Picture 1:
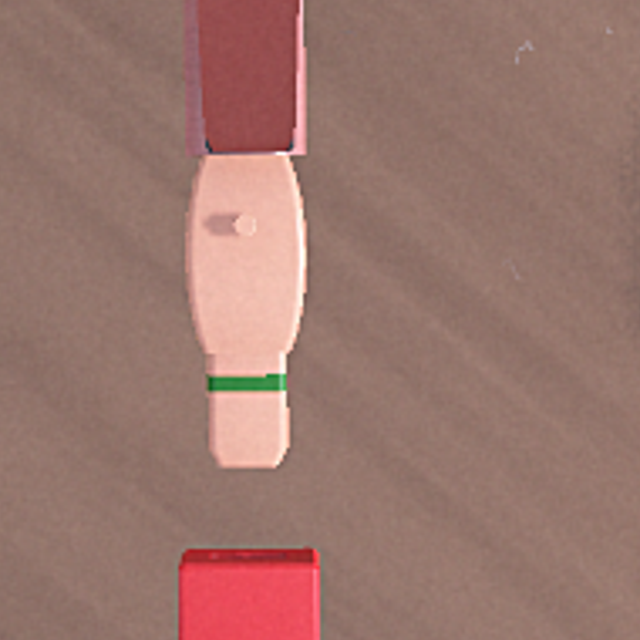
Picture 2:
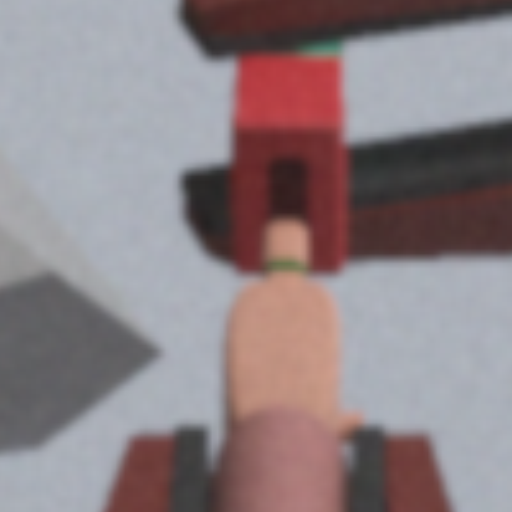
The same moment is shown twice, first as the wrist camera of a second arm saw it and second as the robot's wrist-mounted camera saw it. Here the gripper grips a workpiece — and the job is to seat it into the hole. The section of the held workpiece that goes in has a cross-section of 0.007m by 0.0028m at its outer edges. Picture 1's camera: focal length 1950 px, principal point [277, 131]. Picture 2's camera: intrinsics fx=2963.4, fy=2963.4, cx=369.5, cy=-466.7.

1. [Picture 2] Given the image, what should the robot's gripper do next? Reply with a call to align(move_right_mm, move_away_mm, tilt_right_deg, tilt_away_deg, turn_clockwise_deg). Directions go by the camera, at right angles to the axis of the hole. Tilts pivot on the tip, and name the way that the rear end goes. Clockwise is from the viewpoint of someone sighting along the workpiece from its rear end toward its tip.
align(0.0, 0.0, 0, 0, 0)

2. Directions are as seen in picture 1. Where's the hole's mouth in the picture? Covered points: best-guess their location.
[249, 556]

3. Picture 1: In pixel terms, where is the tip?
[248, 464]

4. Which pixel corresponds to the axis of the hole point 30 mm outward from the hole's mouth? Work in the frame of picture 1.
[245, 215]

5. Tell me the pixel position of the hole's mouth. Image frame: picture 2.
[287, 201]

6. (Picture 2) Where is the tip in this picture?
[286, 257]

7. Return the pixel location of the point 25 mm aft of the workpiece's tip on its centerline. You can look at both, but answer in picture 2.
[281, 462]

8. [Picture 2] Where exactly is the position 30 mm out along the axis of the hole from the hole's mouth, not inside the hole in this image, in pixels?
[281, 434]

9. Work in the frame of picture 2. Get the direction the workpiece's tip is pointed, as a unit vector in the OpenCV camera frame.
[-0.01, -0.26, 0.97]

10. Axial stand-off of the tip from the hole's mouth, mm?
8.1 mm

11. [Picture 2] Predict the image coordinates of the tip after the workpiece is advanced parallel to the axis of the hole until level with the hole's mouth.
[287, 201]

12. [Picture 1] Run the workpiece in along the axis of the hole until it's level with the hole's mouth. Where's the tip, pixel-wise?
[249, 556]
